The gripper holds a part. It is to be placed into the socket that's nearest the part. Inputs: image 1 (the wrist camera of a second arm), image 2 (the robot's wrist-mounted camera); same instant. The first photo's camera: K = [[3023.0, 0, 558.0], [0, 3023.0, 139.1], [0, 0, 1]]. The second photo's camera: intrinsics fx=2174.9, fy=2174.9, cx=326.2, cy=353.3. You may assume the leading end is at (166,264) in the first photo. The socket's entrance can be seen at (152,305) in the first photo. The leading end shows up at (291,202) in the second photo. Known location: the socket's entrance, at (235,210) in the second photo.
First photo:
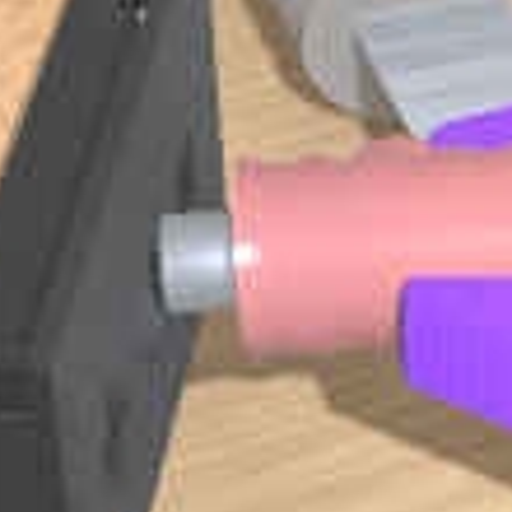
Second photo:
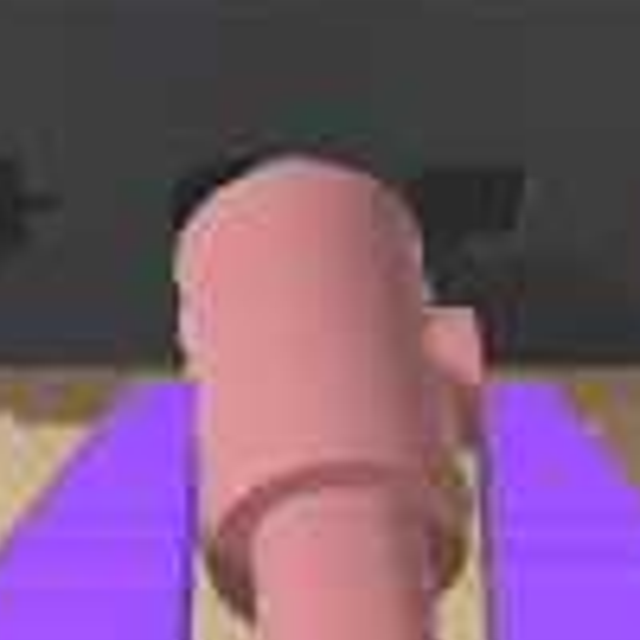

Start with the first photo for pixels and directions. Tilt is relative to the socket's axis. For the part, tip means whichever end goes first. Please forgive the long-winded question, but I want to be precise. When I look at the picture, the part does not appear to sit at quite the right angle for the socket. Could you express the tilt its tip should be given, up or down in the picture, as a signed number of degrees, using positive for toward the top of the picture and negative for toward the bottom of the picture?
+5.8°

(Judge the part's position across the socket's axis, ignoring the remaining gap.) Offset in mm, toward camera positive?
-2.5 mm

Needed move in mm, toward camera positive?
2.5 mm

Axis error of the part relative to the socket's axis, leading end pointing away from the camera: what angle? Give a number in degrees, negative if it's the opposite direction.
-2.6
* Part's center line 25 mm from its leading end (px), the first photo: (457,245)
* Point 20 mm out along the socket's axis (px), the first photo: (386,314)
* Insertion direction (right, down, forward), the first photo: [-1.00, -0.04, 0.05]
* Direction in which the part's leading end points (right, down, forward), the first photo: [-1.00, 0.06, 0.00]
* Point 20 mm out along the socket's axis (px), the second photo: (225,409)
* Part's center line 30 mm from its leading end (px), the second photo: (331,499)
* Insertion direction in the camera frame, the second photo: [0.00, -0.71, 0.70]
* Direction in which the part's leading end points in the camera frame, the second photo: [-0.09, -0.67, 0.74]
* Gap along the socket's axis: 0.6 mm
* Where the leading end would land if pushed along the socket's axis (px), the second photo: (291,196)
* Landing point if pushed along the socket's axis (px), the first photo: (159,263)
